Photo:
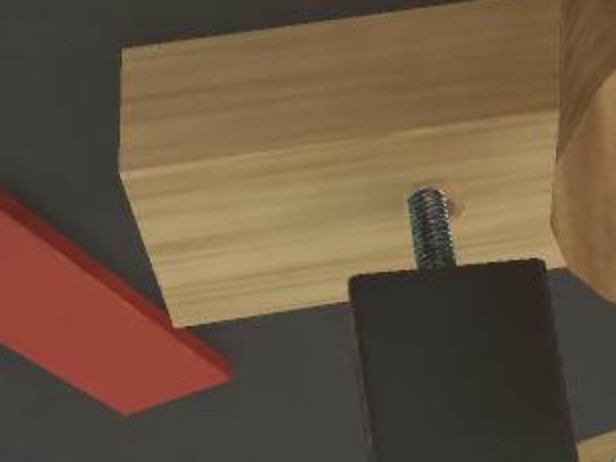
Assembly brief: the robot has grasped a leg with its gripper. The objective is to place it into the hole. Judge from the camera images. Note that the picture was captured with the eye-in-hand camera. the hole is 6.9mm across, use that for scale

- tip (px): (425, 195)
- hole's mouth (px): (435, 211)
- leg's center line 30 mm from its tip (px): (456, 389)
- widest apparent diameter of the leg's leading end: 37 px
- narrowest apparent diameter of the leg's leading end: 20 px
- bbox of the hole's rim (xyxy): [414, 199, 456, 223]
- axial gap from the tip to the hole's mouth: 0.3 mm
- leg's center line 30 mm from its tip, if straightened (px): (471, 385)
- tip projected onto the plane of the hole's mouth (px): (424, 193)
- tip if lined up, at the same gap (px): (435, 213)

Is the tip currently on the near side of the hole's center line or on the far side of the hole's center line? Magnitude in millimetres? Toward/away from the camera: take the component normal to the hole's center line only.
near side, 5.8 mm

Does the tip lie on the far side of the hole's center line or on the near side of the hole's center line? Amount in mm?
near side, 5.8 mm

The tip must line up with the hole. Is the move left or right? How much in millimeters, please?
right, 1.0 mm

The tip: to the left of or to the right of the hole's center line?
left
